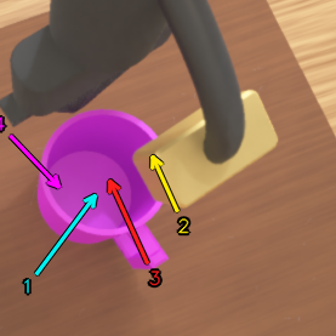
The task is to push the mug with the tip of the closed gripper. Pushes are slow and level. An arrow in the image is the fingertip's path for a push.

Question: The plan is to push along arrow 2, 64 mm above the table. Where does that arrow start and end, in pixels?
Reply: From (177, 210) to (152, 157)

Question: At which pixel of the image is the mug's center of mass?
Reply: (97, 193)

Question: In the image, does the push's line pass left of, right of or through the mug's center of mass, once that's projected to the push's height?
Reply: Right of it

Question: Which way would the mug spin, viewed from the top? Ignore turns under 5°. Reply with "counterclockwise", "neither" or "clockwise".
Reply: counterclockwise
